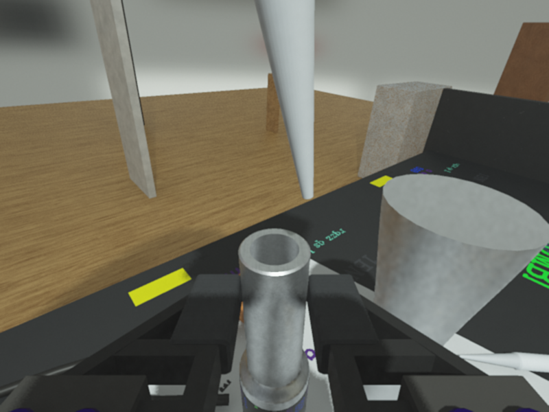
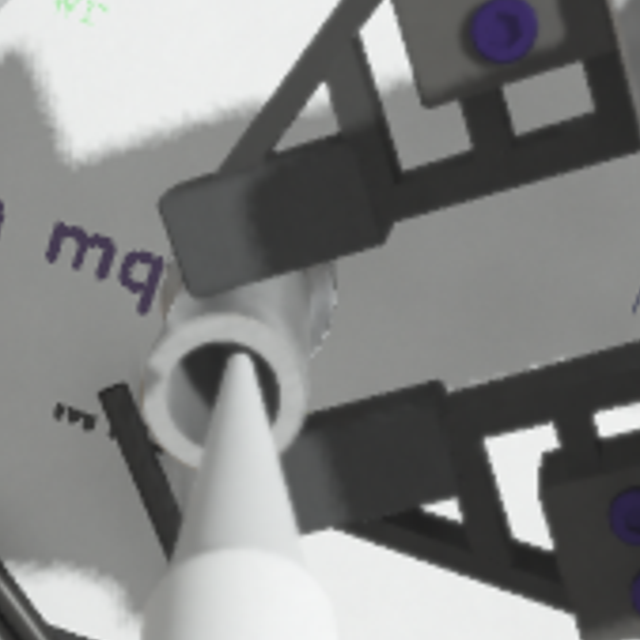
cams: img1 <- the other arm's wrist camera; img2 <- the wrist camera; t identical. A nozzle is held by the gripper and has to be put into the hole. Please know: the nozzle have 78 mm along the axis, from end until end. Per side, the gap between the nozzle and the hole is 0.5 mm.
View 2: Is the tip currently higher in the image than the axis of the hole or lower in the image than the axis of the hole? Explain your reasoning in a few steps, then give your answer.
Tip at [239, 364], hole at [223, 397]
Gap along the axis ≈ 14.9 mm
Pushed straight in, it lands at [248, 323]
Its miss has a component of 73.5 px toward the top of the picture
Scale that way ≈ 10.88 px/mm
Offset = 73.5 / 10.88 = 6.8 mm
So: Higher
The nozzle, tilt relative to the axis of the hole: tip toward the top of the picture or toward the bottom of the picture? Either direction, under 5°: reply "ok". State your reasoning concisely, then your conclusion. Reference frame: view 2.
Tip at [239, 364]
30 mm back along its center line: [238, 550]
If it were straight, that would be at [212, 481]
The difference has a component of 69.9 px toward the bottom of the picture
At about 15.14 px/mm, that's 69.9 / 15.14 = 4.6 mm
Its rear end leans asin(4.6 / 30) = 9° that way, so its tip points toward the top of the picture
So: Up
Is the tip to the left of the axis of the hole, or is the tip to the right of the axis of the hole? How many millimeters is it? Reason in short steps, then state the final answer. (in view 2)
Tip at [239, 364], hole at [223, 397]
Gap along the axis ≈ 14.9 mm
Pushed straight in, it lands at [248, 323]
Its miss has a component of 25.9 px to the right
Scale that way ≈ 11.21 px/mm
Offset = 25.9 / 11.21 = 2.3 mm
So: 2.3 mm right
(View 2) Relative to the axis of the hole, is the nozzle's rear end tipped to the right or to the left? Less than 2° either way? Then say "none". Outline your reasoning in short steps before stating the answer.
Tip at [239, 364]
30 mm back along its center line: [238, 550]
If it were straight, that would be at [212, 481]
The difference has a component of 25.3 px to the right
At about 16.13 px/mm, that's 25.3 / 16.13 = 1.6 mm
Its rear end leans asin(1.6 / 30) = 3° that way, so its tip points to the left
So: Right
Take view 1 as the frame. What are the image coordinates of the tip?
[307, 196]
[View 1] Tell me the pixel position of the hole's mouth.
[274, 248]
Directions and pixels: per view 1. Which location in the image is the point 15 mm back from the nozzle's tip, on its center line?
[297, 106]
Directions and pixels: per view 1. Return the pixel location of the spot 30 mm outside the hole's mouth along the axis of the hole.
[274, 98]
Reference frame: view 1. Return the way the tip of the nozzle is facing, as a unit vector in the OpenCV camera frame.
[0.16, 0.85, 0.50]
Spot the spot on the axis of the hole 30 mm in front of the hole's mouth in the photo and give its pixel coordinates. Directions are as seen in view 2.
[195, 505]
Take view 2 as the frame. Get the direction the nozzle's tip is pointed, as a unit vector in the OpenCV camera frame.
[0.01, -0.46, 0.89]
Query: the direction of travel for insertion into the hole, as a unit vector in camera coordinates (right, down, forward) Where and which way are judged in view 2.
[0.06, -0.32, 0.95]
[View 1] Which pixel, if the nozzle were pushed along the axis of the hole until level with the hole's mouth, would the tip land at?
[303, 262]
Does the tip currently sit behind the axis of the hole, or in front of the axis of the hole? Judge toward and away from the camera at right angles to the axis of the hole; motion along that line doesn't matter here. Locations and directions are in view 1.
In front
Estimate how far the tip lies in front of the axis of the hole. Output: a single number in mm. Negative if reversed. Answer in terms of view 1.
4.0
